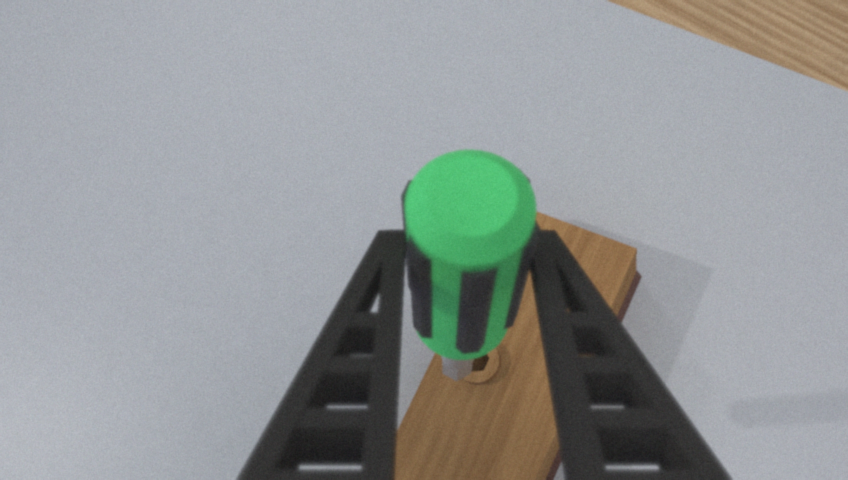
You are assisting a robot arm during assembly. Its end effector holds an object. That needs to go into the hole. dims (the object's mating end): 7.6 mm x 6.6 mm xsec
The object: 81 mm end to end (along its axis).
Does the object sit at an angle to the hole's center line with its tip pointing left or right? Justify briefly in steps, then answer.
Tip at x=456, y=366
50 mm back along its center line: x=464, y=282
If it were straight, that would be at x=398, y=309
The difference has a component of 63.4 px right
At about 5.62 px/mm, that's 63.4 / 5.62 = 11.3 mm
Its rear end leans asin(11.3 / 50) = 13° that way, so its tip points left
Answer: left

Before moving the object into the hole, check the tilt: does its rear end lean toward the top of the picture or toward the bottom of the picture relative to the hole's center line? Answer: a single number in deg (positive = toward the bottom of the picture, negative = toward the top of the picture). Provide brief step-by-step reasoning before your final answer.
Tip at x=456, y=366
50 mm back along its center line: x=464, y=282
If it were straight, that would be at x=398, y=309
The difference has a component of 25.4 px toward the top of the picture
At about 5.54 px/mm, that's 25.4 / 5.54 = 4.6 mm
Its rear end leans asin(4.6 / 50) = 5° that way, so its tip points toward the bottom of the picture
Answer: -5

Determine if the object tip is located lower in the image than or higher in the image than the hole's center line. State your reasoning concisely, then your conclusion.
Tip at x=456, y=366, hole at x=476, y=359
Gap along the axis ≈ 47.6 mm
Pushed straight in, it lands at x=490, y=398
Its miss has a component of 39.9 px toward the bottom of the picture
Scale that way ≈ 3.47 px/mm
Offset = 39.9 / 3.47 = 11.5 mm
Answer: lower

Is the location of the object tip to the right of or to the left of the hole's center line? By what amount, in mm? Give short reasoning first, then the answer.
Tip at x=456, y=366, hole at x=476, y=359
Gap along the axis ≈ 47.6 mm
Pushed straight in, it lands at x=490, y=398
Its miss has a component of 13.3 px right
Scale that way ≈ 3.44 px/mm
Offset = 13.3 / 3.44 = 3.9 mm
Answer: 3.9 mm right

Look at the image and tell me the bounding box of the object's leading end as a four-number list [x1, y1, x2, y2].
[444, 353, 469, 379]

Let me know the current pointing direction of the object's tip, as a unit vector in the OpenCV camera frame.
[0.00, 0.43, 0.90]

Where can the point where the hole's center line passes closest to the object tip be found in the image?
x=440, y=318
